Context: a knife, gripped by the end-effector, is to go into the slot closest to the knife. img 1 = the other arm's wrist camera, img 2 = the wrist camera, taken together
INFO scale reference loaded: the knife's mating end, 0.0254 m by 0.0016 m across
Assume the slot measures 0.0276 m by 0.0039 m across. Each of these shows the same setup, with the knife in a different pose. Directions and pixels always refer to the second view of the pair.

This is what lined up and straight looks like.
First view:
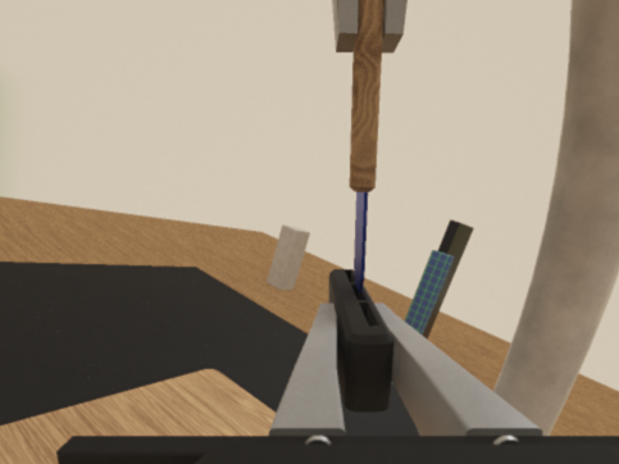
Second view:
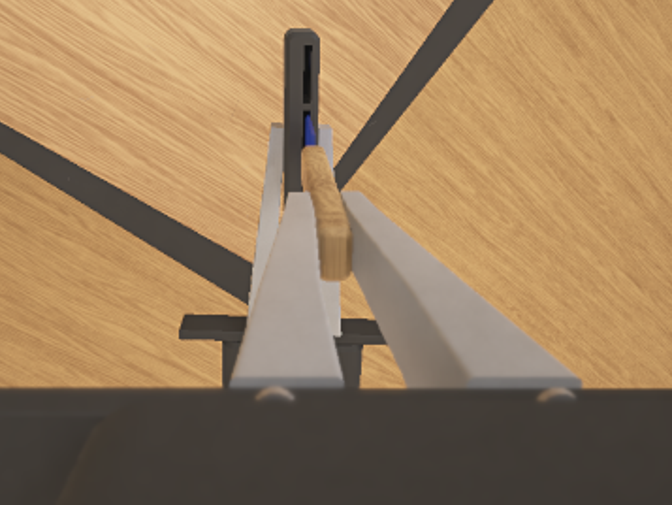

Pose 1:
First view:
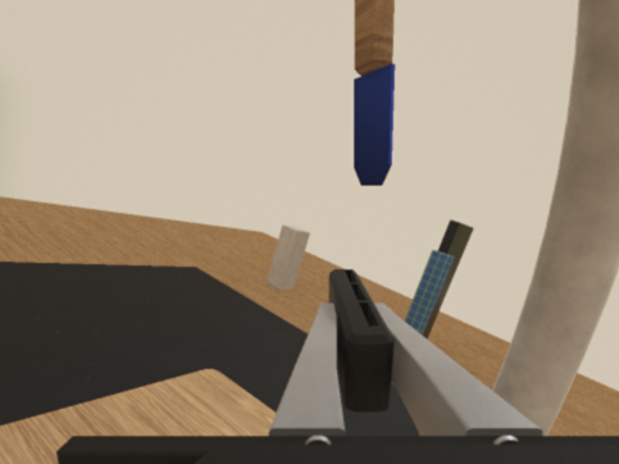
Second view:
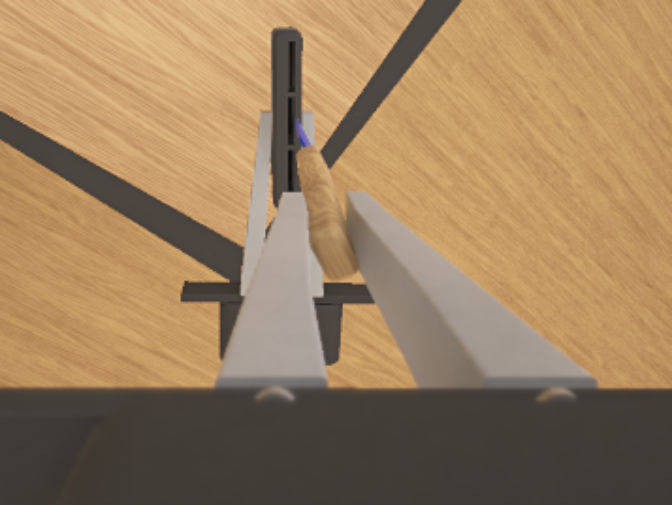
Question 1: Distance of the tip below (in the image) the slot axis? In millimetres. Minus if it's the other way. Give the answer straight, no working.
-2

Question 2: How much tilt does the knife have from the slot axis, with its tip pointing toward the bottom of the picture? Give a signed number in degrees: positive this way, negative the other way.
0

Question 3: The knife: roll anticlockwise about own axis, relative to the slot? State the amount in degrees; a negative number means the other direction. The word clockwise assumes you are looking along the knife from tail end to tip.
27
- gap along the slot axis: 47 mm

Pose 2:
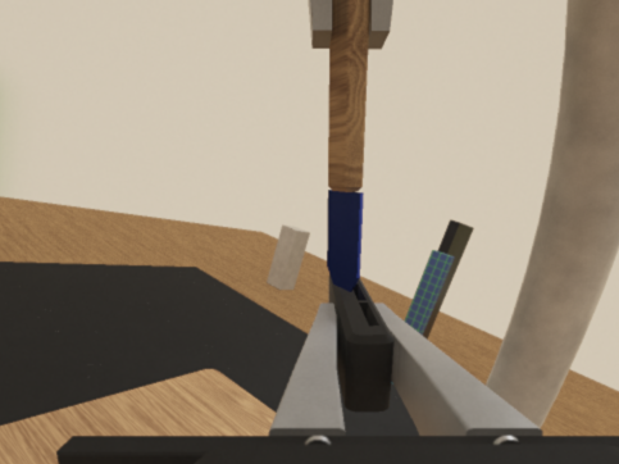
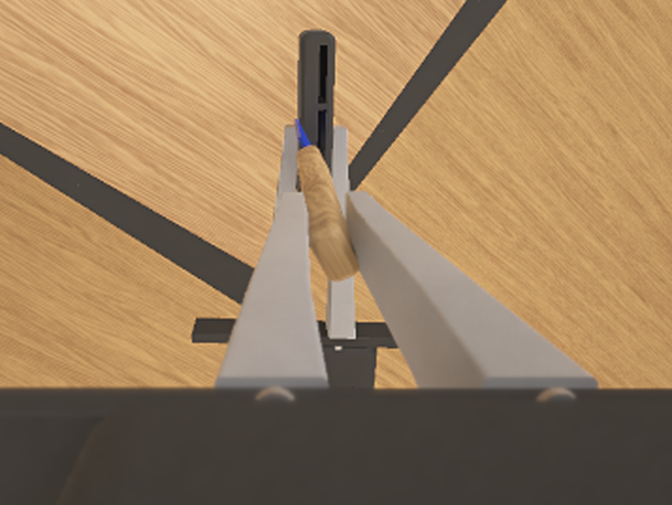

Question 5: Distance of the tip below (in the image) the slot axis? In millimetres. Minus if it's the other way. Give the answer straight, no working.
0

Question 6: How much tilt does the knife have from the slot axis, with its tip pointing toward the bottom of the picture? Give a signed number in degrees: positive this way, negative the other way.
-2

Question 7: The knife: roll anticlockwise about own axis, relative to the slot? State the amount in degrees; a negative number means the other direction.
28
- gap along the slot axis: 2 mm
